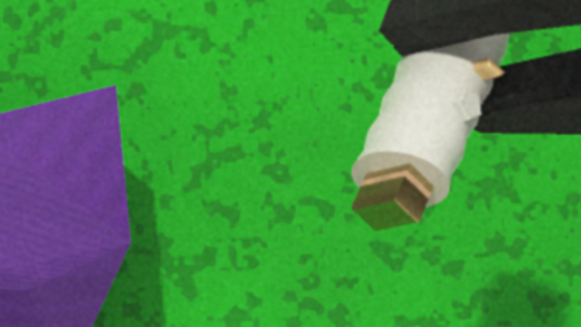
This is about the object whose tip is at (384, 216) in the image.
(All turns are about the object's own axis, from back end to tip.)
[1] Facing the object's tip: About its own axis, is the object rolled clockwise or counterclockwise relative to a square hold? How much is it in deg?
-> counterclockwise, 5 degrees

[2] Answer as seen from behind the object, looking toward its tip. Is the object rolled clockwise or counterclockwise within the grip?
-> clockwise
